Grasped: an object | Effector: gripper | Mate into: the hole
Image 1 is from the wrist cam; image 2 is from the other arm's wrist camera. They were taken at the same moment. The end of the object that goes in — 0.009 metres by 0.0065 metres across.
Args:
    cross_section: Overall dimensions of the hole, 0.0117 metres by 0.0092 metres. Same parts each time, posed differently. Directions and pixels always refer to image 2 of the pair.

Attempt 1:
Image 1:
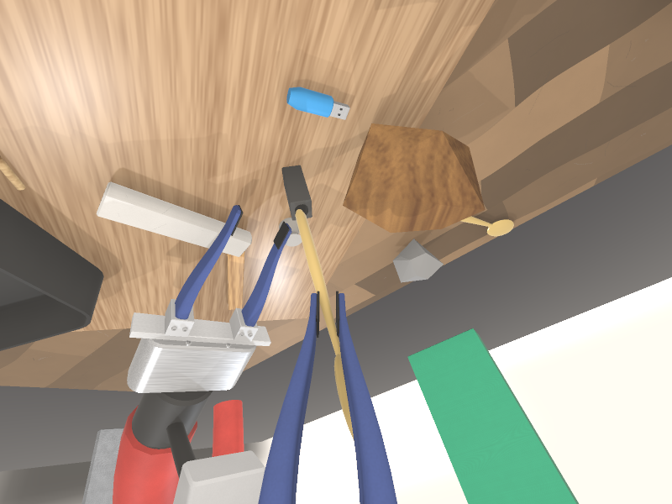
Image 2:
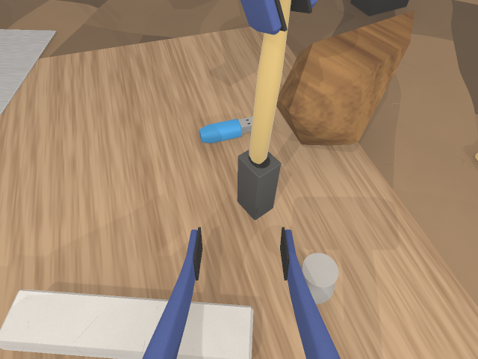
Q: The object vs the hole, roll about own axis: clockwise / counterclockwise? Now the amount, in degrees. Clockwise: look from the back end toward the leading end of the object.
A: 24° counterclockwise

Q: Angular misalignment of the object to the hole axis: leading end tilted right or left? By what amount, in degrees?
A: 2° left

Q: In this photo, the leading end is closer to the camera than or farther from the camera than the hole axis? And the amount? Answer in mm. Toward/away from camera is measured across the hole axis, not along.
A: 1.1 mm closer

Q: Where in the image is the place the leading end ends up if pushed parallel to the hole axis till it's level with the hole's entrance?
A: [257, 161]

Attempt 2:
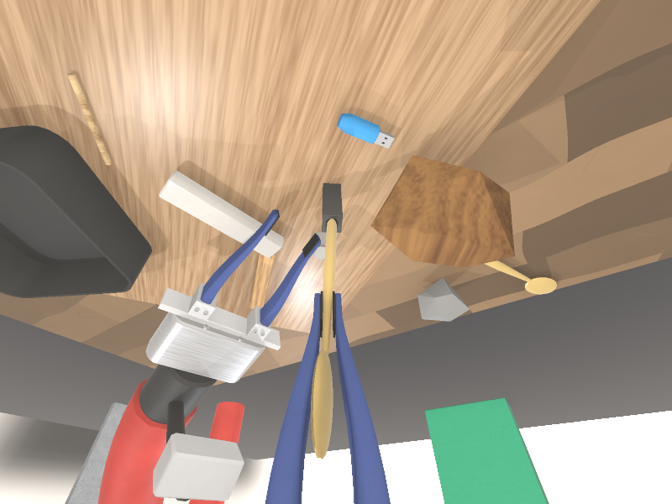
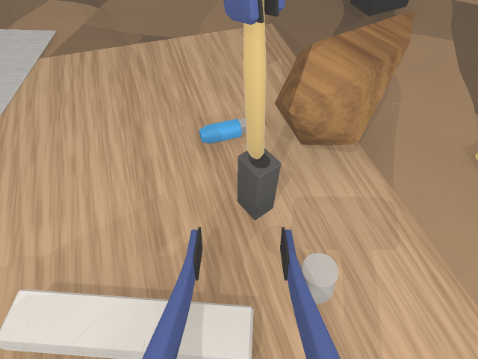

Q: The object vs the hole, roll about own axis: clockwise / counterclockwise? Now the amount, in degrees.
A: 16° counterclockwise

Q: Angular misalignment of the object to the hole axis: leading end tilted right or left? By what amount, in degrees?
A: 3° right

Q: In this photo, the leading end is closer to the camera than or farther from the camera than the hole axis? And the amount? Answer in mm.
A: 2.2 mm farther

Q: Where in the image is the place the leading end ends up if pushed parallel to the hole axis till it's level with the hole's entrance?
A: [255, 155]

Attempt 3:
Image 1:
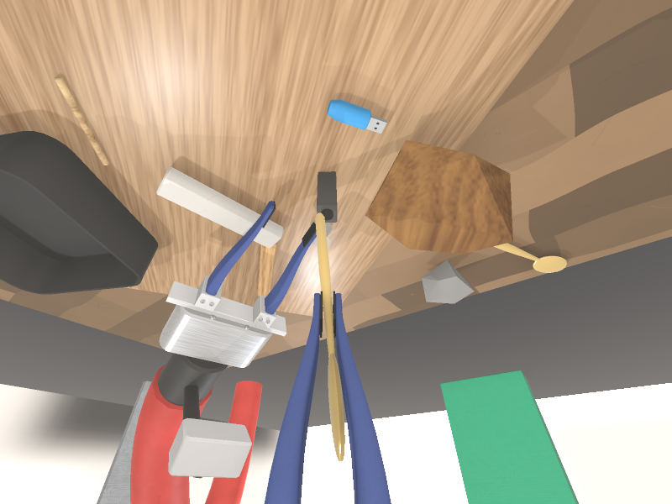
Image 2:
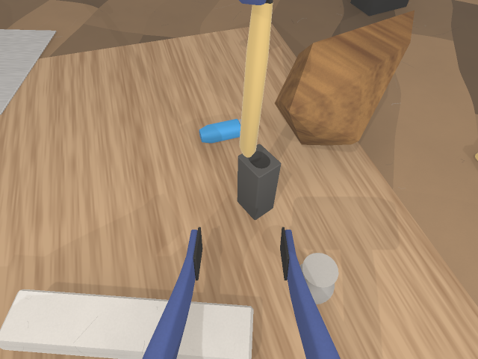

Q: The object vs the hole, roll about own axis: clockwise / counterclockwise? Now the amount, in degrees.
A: 2° clockwise

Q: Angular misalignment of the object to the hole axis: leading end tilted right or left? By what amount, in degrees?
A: 2° left

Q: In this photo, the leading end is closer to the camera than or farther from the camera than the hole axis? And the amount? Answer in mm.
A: 0.9 mm closer

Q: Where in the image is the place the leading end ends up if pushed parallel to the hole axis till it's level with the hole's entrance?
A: [246, 160]
